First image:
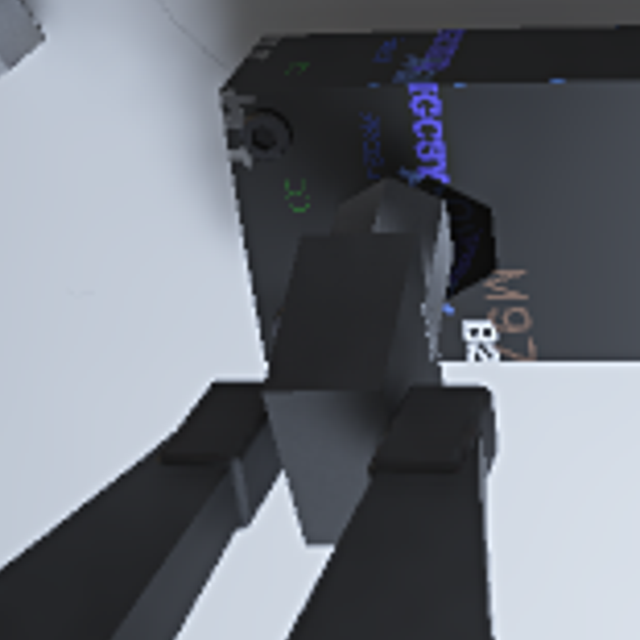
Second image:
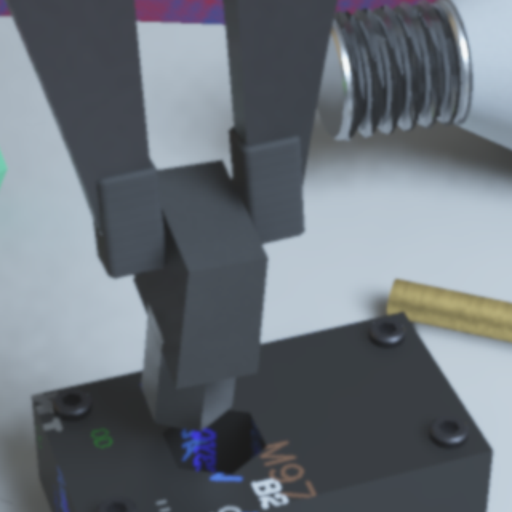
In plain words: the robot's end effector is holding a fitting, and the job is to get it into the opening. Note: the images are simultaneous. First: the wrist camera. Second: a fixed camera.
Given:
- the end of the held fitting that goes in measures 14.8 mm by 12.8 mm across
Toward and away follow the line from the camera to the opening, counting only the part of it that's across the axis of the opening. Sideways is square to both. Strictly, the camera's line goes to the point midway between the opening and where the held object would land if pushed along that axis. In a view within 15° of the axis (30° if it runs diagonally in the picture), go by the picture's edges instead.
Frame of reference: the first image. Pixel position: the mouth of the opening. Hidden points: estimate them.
(435, 240)

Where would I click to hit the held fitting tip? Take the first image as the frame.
(396, 226)

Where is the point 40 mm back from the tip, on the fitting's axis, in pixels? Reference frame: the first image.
(343, 463)

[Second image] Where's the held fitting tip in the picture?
(186, 399)

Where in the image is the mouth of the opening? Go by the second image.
(214, 439)

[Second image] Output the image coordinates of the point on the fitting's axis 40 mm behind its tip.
(205, 219)

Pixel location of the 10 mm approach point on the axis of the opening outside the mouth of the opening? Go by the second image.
(213, 392)

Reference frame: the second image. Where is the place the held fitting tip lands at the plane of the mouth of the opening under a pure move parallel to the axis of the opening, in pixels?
(186, 425)

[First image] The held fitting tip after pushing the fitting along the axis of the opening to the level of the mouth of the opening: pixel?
(406, 205)

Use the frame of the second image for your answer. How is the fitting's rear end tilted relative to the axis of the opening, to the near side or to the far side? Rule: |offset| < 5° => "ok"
Near side

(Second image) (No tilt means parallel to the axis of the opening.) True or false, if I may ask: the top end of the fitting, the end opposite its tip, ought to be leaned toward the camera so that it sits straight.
False

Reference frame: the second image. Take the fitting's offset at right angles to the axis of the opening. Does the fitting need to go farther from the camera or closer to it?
Closer to the camera, by 4 mm.

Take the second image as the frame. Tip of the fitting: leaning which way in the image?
Left

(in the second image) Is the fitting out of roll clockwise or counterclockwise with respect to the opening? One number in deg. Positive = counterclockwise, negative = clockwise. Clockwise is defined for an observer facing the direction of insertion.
0.0

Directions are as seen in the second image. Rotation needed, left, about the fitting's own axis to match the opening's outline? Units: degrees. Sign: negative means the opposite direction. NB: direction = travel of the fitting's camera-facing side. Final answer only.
0.0
